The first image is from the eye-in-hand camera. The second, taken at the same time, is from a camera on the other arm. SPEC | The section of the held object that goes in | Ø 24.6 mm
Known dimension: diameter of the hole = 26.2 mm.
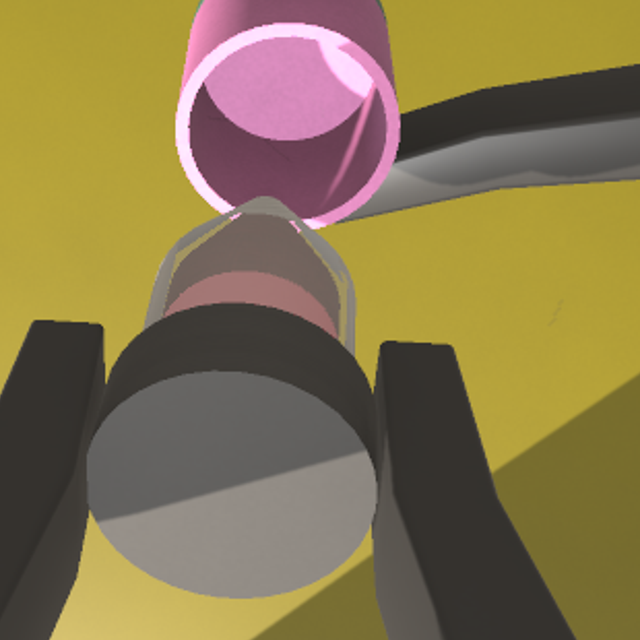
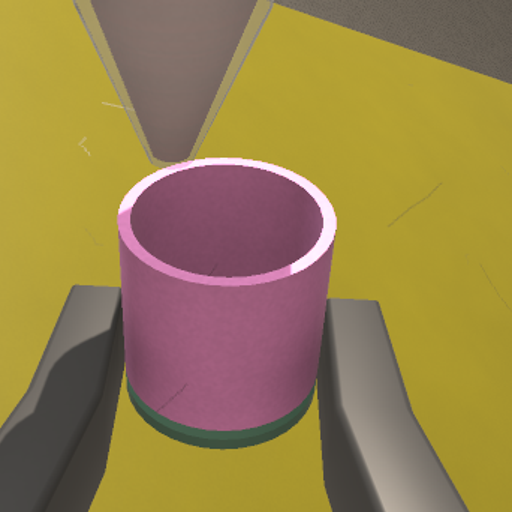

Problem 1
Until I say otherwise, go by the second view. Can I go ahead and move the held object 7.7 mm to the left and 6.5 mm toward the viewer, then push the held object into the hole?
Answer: Not yet. That move goes the wrong way. Tilt the held object's rear end 2 degrees toward the viewer, pivoting on its leading end. Move the held object 7.7 mm to the right and 6.5 mm toward the viewer. Then push it straight in.
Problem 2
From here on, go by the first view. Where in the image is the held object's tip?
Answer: [265, 216]
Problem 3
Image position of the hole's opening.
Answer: [287, 133]
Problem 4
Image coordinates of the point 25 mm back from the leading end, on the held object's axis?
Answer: [252, 316]
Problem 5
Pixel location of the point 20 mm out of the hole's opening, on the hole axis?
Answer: [285, 204]
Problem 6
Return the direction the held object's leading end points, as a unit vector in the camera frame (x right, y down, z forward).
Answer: [0.10, -0.61, 0.78]
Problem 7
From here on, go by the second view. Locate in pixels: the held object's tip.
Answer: [171, 157]
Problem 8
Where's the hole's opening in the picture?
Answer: [226, 216]
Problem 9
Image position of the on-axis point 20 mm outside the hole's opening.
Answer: [231, 81]
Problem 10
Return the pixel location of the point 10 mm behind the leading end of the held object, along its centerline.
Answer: [172, 89]
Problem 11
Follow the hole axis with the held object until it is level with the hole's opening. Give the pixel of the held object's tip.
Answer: [171, 189]
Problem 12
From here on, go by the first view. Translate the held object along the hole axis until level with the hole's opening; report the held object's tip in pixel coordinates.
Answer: [266, 199]
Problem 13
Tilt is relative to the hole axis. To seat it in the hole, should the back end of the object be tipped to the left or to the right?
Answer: right
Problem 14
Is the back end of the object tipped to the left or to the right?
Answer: left
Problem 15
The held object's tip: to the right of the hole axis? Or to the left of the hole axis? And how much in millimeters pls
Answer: 2.5 mm left
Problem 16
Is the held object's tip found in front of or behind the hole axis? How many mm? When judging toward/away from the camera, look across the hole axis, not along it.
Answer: 9.7 mm behind
